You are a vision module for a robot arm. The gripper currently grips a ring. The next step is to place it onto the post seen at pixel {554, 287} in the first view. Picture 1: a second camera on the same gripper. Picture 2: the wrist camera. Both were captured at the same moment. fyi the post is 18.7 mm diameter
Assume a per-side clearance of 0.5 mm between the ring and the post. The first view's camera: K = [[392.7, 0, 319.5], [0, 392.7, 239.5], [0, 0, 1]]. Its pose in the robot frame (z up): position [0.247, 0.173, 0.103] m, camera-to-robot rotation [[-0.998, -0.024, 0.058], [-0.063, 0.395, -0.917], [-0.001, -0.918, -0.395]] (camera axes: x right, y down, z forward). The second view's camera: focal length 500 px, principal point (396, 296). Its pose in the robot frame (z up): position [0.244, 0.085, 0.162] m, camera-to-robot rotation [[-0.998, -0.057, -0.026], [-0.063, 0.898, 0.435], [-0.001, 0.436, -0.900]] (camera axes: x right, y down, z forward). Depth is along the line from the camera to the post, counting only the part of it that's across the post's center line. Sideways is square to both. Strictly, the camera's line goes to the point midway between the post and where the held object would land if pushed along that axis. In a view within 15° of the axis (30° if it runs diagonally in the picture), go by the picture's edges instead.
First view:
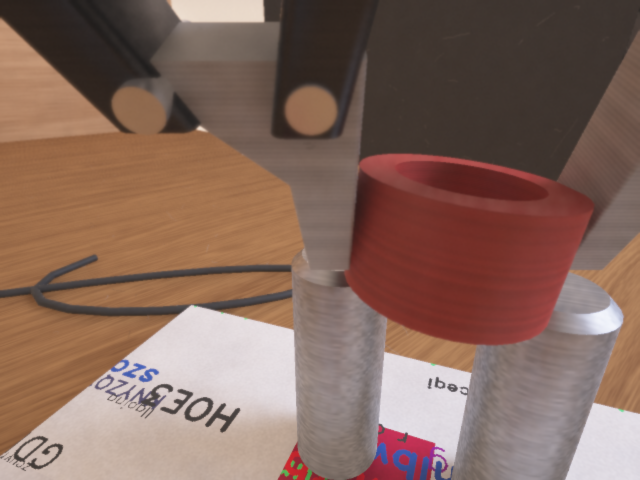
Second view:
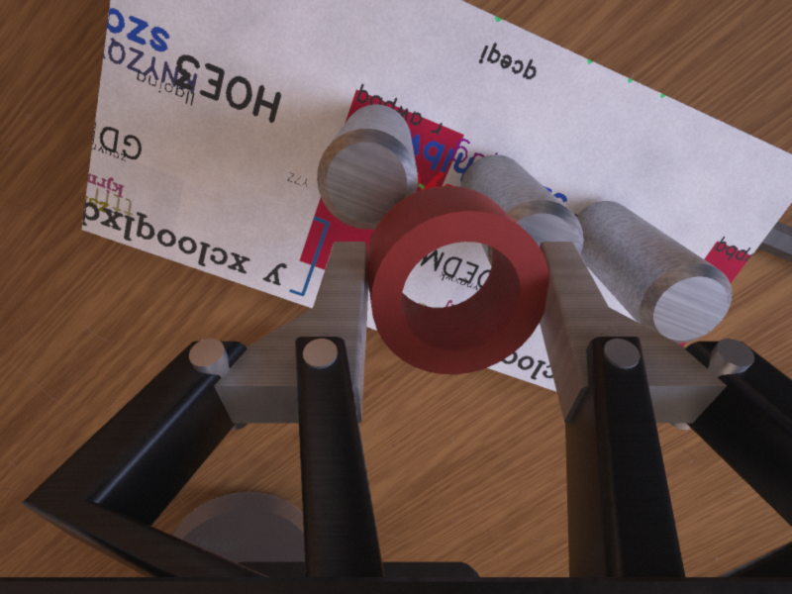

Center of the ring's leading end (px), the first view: (440, 283)
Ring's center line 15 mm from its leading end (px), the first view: (465, 187)
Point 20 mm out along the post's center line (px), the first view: (588, 159)
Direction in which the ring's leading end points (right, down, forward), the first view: [-0.10, 0.91, 0.39]
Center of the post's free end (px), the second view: (537, 250)
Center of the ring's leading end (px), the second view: (442, 261)
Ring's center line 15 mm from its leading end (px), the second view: (459, 295)
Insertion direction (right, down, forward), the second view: [0.00, -0.44, 0.90]
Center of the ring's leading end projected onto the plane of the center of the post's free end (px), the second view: (441, 258)
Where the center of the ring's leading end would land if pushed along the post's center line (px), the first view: (439, 293)

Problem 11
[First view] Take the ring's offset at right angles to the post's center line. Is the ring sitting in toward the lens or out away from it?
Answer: in

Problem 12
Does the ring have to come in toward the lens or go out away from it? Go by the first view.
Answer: out

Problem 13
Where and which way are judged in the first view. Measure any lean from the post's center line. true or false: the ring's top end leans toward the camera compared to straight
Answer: false
